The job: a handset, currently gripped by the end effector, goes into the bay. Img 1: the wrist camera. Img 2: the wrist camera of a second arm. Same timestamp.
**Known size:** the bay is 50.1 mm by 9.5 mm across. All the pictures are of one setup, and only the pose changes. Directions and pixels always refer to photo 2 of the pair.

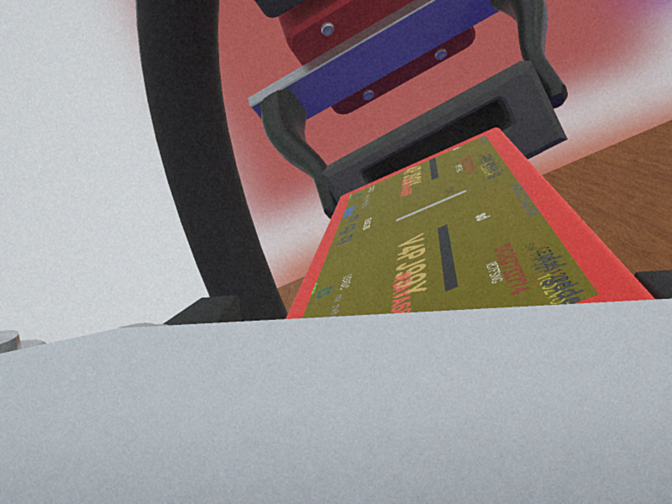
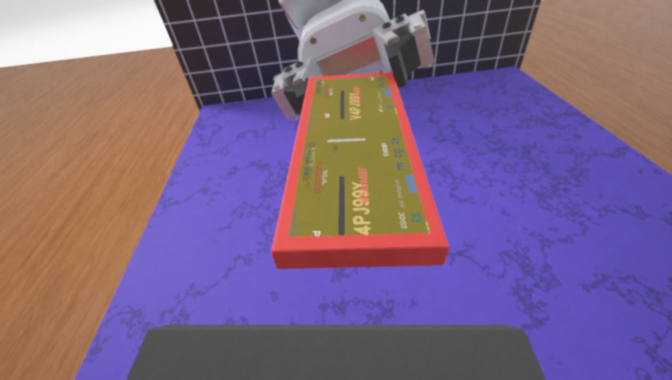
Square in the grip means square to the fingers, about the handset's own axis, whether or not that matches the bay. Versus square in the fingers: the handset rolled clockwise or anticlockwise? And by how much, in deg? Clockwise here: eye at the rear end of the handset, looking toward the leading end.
Anticlockwise, 20 degrees
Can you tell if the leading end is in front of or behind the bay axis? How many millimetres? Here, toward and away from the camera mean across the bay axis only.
Behind, 3 mm
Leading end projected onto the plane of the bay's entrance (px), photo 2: (364, 344)
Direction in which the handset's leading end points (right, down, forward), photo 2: [-0.02, 0.65, -0.76]

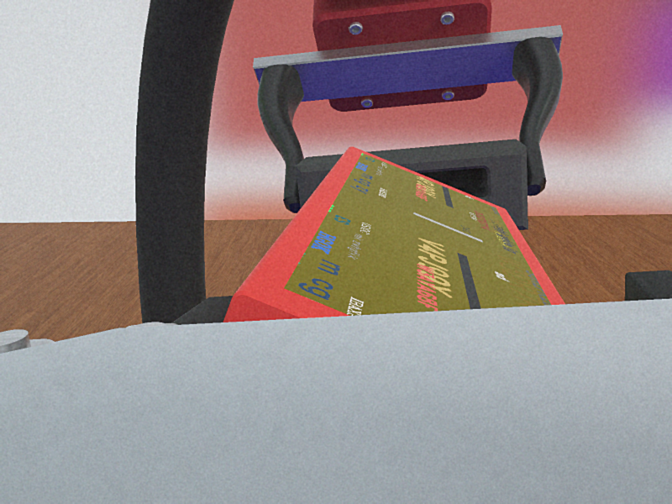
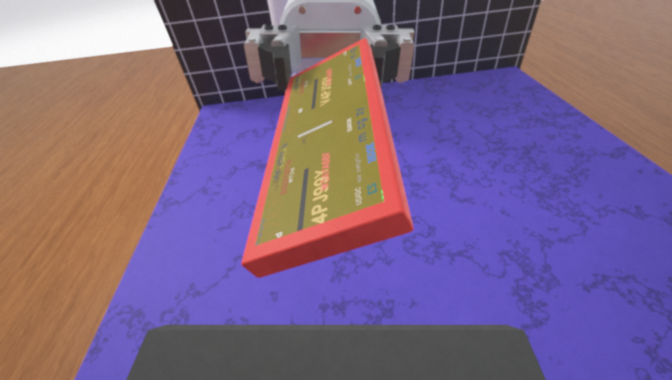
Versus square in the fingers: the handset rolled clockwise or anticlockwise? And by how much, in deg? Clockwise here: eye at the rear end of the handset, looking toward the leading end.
Clockwise, 27 degrees
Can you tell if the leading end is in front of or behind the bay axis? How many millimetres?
In front, 3 mm
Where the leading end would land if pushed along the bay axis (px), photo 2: (318, 335)
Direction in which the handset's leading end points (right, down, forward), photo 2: [0.00, 0.68, -0.73]
